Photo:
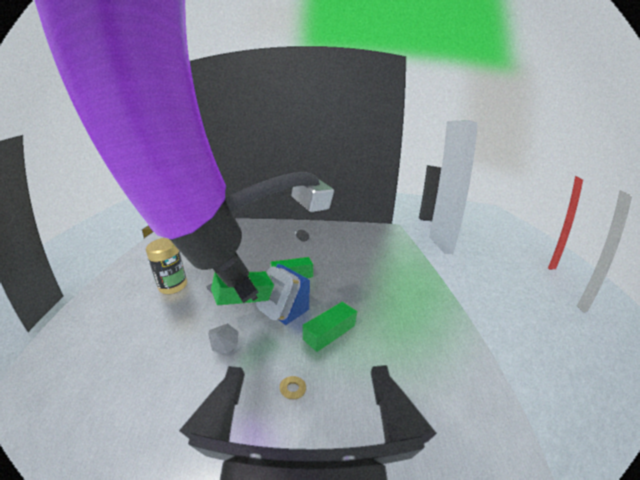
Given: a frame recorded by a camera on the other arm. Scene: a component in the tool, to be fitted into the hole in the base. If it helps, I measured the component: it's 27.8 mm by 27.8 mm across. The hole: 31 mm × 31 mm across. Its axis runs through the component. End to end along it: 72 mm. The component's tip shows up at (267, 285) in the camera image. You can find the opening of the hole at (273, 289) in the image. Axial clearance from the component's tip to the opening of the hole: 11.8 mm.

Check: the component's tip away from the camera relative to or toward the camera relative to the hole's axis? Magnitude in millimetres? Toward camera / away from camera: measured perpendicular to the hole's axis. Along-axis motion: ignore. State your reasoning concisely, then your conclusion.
Tip at (267, 285), hole at (273, 289)
Gap along the axis ≈ 11.8 mm
Pushed straight in, it lands at (273, 286)
Its miss has a component of 0.2 px toward the camera
Scale that way ≈ 0.53 px/mm
Offset = 0.2 / 0.53 = 0.4 mm
Final answer: Toward, 0.4 mm
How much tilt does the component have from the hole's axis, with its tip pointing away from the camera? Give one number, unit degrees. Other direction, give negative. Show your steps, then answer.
Tip at (267, 285)
50 mm back along its center line: (232, 288)
If it were straight, that would be at (237, 281)
The difference has a component of 6.4 px away from the camera
At about 0.5 px/mm, that's 6.4 / 0.5 = 12.8 mm
Its rear end leans asin(12.8 / 50) = 15° that way, so its tip points toward the camera
Final answer: -15
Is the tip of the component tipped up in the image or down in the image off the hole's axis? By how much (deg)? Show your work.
Tip at (267, 285)
50 mm back along its center line: (232, 288)
If it were straight, that would be at (237, 281)
The difference has a component of 7.4 px down in the image
At about 0.84 px/mm, that's 7.4 / 0.84 = 8.8 mm
Its rear end leans asin(8.8 / 50) = 10° that way, so its tip points up in the image
Final answer: Up, 10°
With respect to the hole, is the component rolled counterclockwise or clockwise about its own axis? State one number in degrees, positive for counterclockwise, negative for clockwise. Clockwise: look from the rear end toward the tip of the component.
-17
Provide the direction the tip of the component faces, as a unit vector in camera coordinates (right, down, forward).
[0.74, 0.04, 0.68]
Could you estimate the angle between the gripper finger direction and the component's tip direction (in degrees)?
50°
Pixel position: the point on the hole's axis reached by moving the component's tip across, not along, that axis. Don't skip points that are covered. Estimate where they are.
(267, 288)
